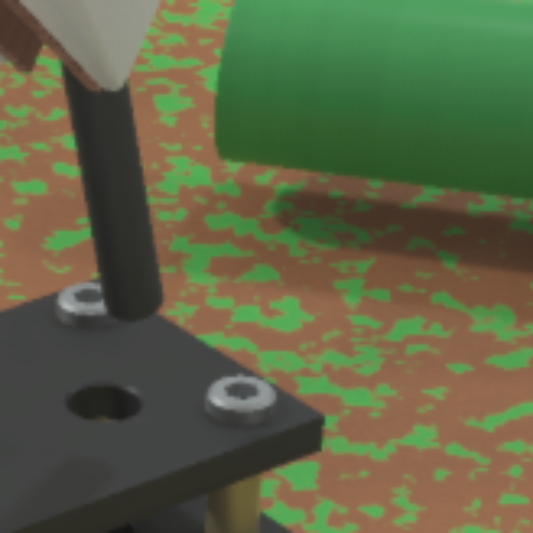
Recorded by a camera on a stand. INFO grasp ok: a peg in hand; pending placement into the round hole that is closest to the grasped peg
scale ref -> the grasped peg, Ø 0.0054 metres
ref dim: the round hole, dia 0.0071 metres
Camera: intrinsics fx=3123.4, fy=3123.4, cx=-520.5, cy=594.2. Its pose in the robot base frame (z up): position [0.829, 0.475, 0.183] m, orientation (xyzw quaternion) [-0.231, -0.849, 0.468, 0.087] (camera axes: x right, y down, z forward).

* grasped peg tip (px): (134, 305)
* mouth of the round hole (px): (104, 401)
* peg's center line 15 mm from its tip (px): (113, 182)
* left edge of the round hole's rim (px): (67, 400)
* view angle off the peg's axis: 48 deg
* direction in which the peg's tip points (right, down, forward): [0.27, 0.67, 0.69]
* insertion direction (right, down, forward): [0.07, 0.83, 0.55]
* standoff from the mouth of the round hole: 12.5 mm
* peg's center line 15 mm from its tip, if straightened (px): (142, 157)
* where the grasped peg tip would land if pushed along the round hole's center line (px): (128, 423)
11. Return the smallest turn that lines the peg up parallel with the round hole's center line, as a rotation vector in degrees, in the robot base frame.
[5, -16, 0]
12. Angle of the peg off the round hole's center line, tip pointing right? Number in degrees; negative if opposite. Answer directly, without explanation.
9
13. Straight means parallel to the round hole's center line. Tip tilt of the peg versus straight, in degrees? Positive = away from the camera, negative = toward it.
+14°
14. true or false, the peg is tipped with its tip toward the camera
false
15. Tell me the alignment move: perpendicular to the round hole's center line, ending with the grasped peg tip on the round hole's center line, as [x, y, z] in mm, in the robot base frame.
[-0.6, -4.5, 0.0]
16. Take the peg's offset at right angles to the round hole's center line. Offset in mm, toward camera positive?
3.9 mm
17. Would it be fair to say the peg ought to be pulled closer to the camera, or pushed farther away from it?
pushed
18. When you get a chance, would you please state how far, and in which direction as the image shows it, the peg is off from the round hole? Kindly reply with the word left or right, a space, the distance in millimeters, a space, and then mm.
right 2.4 mm
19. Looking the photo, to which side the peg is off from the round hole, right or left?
Right
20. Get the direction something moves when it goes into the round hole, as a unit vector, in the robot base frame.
[0.00, 0.00, -1.00]
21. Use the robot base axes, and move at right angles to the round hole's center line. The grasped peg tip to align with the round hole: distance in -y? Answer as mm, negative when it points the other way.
4.5
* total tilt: 17 deg
